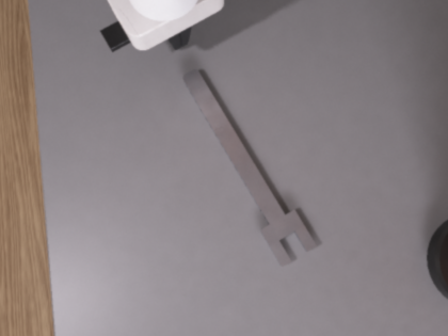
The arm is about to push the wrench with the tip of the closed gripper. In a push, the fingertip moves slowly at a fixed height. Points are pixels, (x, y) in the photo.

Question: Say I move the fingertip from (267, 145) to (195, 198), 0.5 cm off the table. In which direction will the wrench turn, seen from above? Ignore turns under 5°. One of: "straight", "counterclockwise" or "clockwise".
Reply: counterclockwise
